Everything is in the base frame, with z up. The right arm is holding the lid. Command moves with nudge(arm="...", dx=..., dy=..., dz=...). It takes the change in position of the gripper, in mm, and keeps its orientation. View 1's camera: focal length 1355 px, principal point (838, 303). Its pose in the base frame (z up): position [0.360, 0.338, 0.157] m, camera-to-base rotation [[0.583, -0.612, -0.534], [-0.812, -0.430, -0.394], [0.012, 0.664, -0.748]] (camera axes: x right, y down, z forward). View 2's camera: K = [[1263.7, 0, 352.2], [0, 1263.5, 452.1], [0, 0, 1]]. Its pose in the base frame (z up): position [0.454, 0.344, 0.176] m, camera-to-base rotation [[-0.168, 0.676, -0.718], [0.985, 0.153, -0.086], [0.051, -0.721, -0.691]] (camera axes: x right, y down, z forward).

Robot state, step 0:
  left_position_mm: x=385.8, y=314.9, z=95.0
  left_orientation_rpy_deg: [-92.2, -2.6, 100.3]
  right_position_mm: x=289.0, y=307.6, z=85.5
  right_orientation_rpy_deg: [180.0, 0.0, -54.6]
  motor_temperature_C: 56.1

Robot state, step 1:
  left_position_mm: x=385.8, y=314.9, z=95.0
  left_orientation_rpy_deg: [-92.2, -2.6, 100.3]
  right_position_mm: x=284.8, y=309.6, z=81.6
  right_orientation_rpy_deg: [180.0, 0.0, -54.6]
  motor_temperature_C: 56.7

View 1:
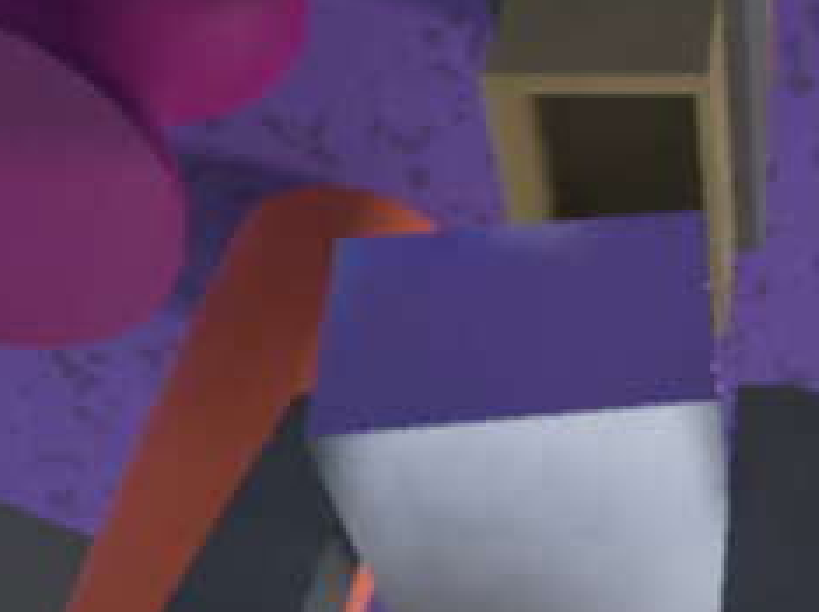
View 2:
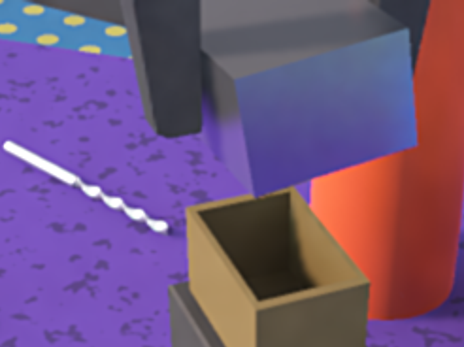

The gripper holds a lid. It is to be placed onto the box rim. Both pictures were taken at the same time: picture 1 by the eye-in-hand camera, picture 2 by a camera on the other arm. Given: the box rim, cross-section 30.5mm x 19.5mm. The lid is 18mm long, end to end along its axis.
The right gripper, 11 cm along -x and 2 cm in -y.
nudge(arm="right", dx=-110.0, dy=-20.0, dz=0.0)
